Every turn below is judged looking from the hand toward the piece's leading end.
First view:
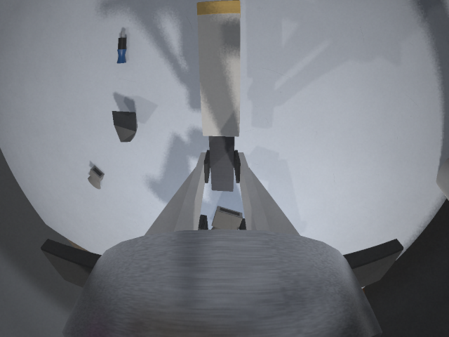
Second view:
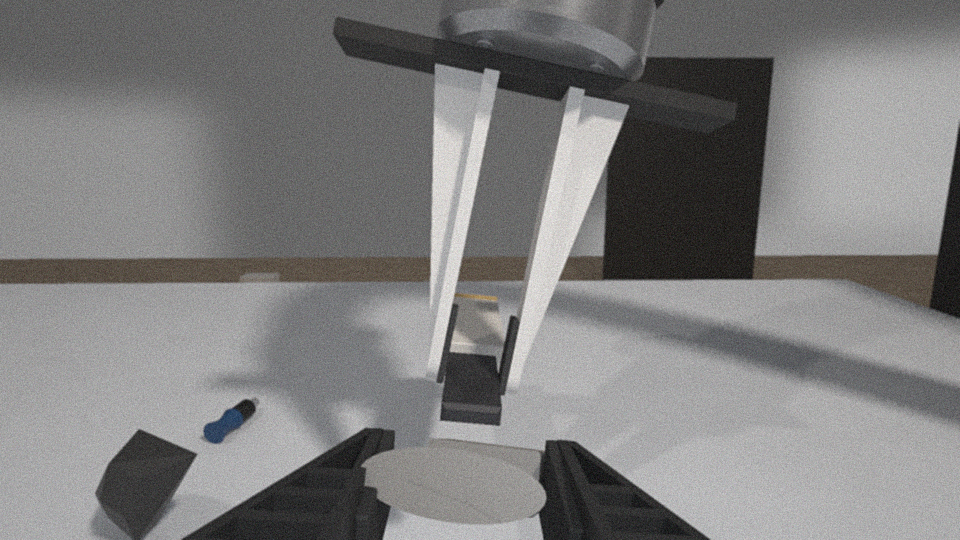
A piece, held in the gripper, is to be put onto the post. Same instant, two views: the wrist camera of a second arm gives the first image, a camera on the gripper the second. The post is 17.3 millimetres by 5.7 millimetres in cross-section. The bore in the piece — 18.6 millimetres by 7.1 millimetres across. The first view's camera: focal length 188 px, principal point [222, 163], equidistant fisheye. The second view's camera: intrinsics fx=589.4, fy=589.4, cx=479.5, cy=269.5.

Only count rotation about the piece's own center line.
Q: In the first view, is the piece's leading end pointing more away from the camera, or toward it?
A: toward

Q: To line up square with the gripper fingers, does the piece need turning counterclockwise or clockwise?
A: counterclockwise
